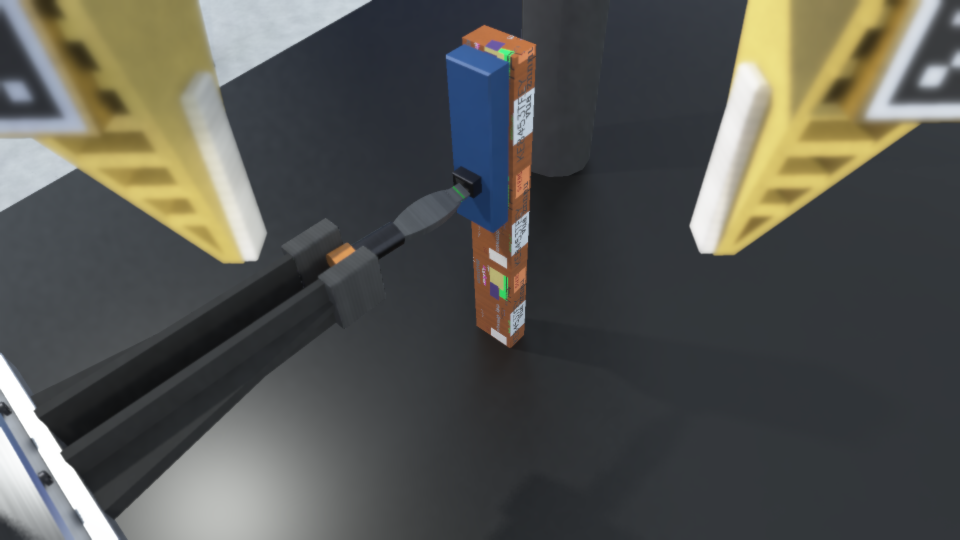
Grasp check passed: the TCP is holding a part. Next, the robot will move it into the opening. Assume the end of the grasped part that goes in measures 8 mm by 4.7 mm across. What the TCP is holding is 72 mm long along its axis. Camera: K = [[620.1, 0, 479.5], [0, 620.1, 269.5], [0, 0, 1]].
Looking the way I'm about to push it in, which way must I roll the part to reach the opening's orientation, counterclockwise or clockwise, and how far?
Counterclockwise, 17°.

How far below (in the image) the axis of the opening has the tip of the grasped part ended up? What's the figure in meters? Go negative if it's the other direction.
0.0026
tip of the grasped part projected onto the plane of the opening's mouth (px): x=467, y=188
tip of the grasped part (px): x=464, y=191
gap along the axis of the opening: 0.0025 m
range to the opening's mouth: 29.6 cm
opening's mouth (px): x=462, y=185

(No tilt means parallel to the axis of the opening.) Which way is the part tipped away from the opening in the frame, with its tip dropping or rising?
dropping

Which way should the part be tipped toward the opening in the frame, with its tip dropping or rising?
rising

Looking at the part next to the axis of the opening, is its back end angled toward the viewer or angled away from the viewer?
away
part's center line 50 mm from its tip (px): x=378, y=244
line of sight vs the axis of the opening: 56 degrees
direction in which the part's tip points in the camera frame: [0.73, -0.51, 0.46]
